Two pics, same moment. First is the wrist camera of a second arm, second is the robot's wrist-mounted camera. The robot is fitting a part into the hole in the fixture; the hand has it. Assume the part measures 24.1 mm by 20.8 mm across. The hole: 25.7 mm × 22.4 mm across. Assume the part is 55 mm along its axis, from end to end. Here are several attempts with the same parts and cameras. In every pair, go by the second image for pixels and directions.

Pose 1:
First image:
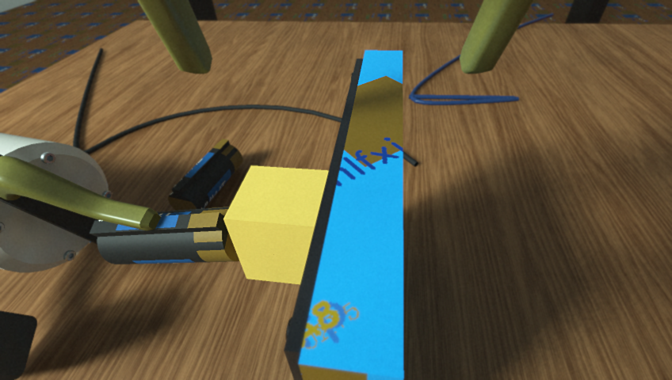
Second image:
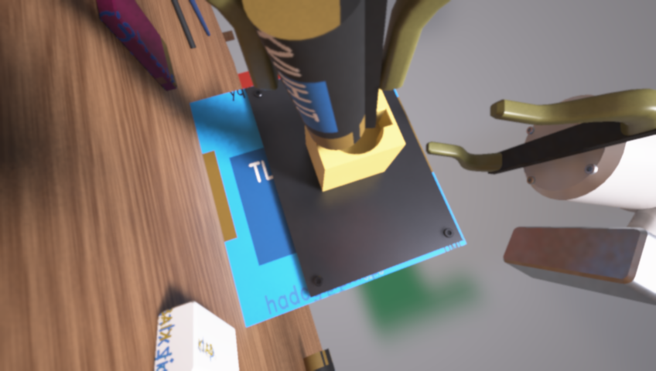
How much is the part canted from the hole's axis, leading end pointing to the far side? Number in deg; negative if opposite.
6

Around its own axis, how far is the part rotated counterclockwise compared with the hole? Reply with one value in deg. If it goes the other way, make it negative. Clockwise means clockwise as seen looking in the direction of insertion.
-19

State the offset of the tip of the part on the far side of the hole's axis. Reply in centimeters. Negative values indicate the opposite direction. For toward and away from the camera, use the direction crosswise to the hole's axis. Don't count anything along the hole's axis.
-0.35

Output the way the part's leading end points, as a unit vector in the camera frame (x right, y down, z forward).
[0.13, 0.19, 0.97]

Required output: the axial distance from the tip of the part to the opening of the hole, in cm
0.63 cm

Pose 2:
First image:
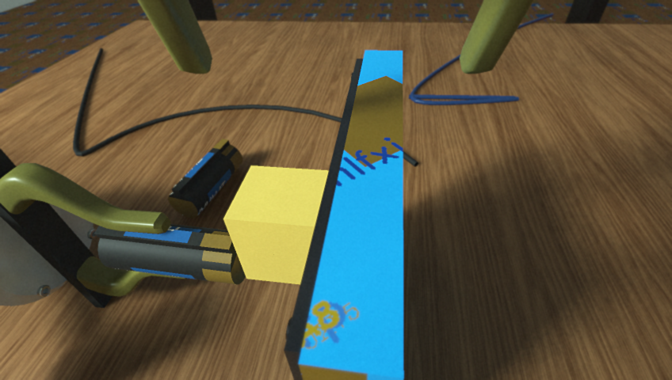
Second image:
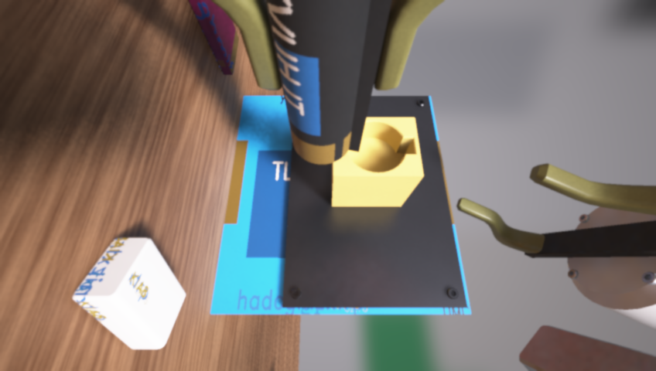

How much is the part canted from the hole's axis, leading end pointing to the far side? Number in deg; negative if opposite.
-1

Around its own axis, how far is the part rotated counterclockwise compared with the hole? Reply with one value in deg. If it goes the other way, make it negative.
-13

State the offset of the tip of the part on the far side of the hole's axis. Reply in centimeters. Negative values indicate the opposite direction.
-0.45

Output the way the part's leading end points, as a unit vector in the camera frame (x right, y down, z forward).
[-0.01, 0.41, 0.91]

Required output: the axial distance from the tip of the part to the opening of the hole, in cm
0.68 cm

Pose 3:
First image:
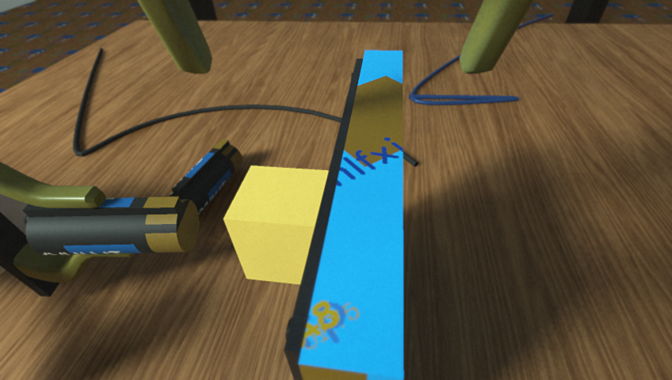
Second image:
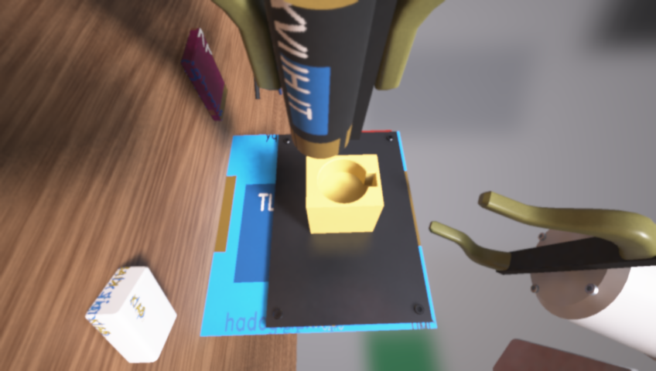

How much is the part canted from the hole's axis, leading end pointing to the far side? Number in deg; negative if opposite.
9

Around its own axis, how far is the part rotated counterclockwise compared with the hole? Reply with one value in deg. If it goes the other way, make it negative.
-2

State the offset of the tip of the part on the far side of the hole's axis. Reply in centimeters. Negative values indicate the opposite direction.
0.31

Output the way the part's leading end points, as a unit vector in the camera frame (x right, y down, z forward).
[-0.02, 0.33, 0.94]

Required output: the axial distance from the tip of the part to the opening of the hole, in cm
2.84 cm

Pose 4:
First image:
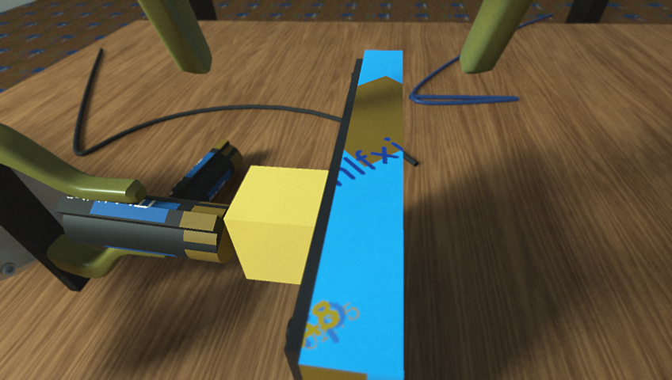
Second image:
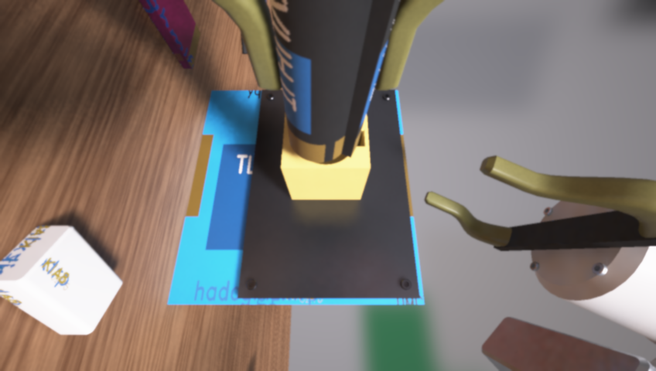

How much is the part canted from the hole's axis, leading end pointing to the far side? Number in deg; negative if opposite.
0

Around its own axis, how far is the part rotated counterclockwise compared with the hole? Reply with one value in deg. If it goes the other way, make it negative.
-25

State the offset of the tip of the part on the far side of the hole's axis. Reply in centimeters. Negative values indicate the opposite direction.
-0.36

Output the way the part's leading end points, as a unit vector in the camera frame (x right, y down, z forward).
[-0.06, 0.38, 0.92]

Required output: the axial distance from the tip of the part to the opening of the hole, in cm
0.66 cm
